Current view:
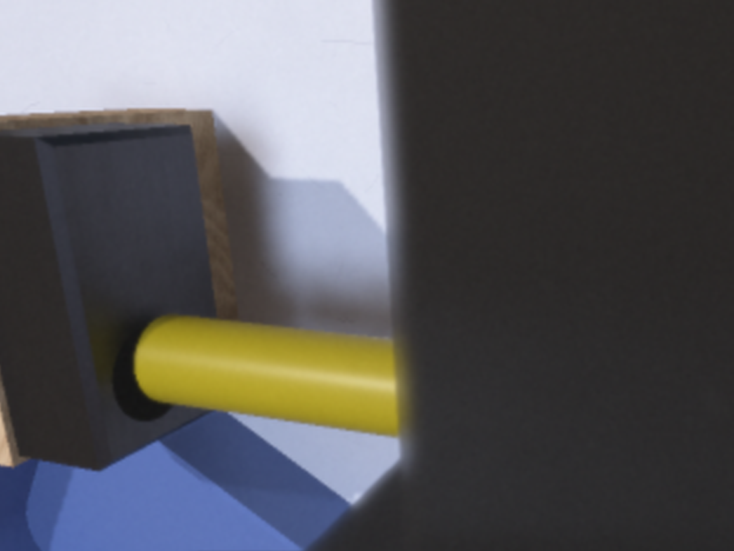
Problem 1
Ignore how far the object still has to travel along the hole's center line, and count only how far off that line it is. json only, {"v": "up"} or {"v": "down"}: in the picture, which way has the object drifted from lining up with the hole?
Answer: {"v": "up"}

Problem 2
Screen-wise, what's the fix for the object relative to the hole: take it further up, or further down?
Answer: Take it further down on the screen.
